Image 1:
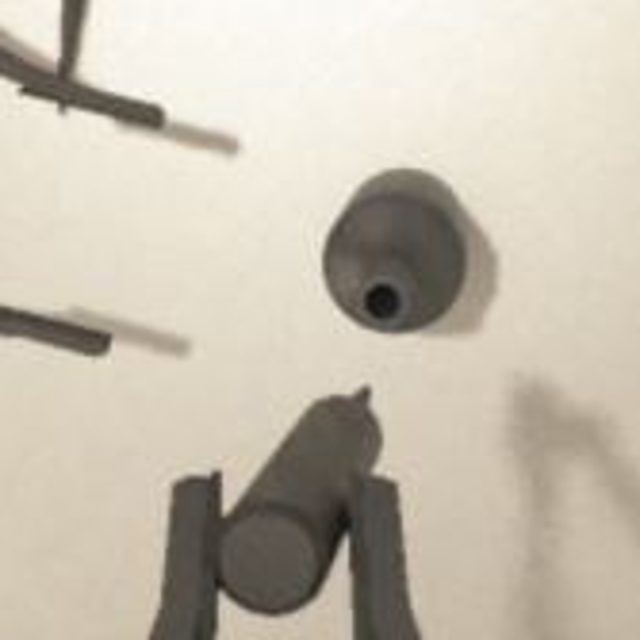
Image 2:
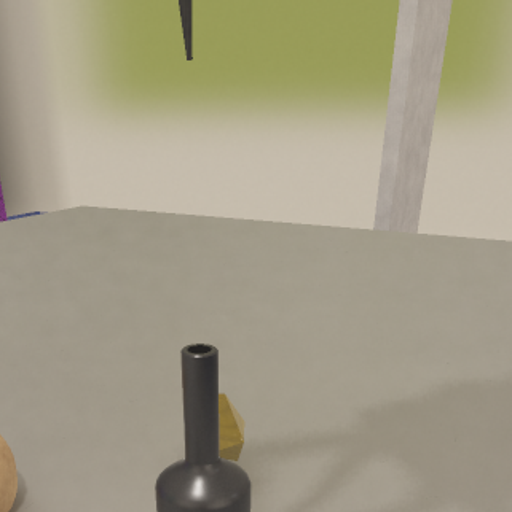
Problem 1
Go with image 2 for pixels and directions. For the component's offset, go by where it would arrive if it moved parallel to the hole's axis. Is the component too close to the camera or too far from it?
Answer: Too far
